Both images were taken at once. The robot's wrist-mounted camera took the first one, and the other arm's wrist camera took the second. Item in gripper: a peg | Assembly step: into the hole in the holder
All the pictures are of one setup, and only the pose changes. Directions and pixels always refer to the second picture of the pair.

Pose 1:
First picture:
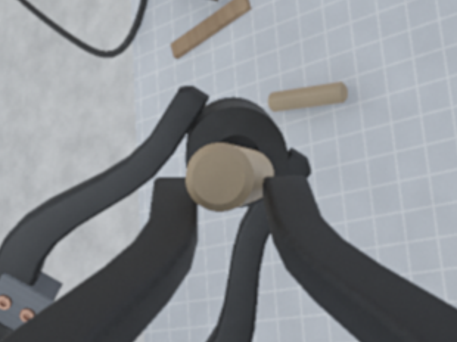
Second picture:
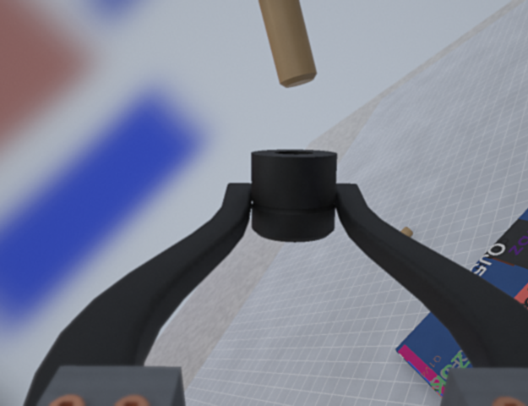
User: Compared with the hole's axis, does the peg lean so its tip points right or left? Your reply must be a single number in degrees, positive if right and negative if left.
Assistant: +15
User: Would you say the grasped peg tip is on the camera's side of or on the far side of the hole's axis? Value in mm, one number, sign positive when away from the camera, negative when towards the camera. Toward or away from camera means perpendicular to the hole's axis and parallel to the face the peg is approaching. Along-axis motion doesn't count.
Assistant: +0.8
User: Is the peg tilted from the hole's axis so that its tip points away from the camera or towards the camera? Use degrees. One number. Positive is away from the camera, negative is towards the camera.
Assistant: -3
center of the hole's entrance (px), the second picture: (293, 152)
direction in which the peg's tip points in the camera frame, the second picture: [0.26, 0.96, 0.12]

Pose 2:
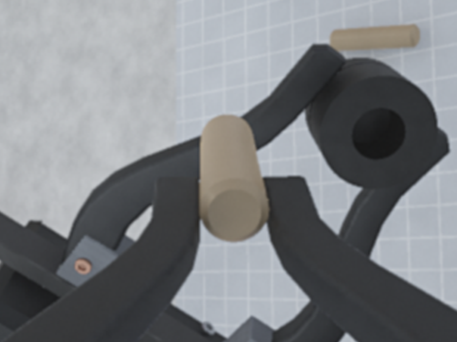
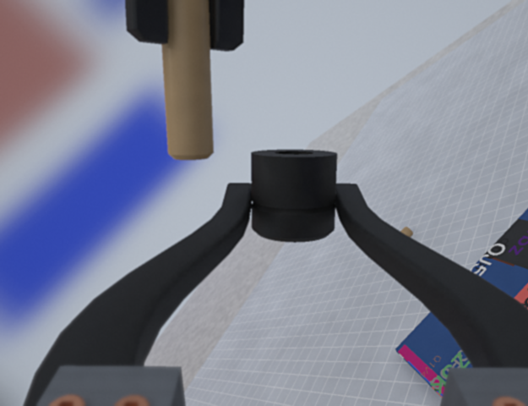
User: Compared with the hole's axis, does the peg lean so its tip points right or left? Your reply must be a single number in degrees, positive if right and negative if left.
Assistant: +1
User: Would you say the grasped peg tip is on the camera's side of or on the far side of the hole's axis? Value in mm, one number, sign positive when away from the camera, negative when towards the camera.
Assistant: -17.8
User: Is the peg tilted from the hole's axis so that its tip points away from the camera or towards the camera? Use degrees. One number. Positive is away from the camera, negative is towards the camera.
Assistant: 0
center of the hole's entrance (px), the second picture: (293, 152)
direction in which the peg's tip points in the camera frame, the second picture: [0.01, 0.98, 0.21]

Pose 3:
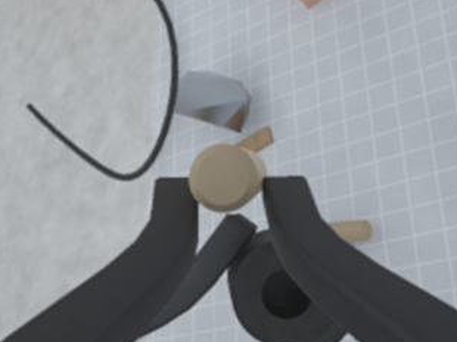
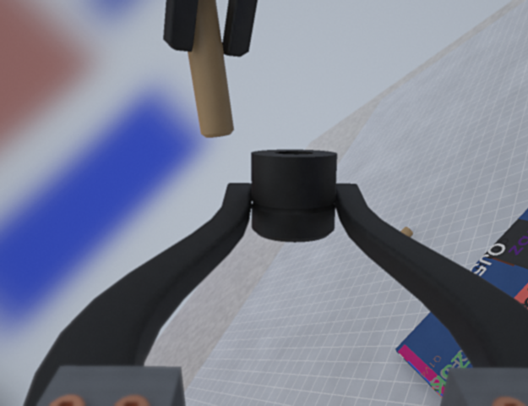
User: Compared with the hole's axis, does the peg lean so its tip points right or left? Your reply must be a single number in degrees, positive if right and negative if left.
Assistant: +7
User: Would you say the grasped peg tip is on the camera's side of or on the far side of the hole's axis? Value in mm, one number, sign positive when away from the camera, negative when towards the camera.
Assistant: +17.3
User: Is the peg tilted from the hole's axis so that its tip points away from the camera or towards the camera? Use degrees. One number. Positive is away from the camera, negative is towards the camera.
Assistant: +3
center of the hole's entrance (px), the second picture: (293, 152)
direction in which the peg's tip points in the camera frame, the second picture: [0.12, 0.96, 0.26]
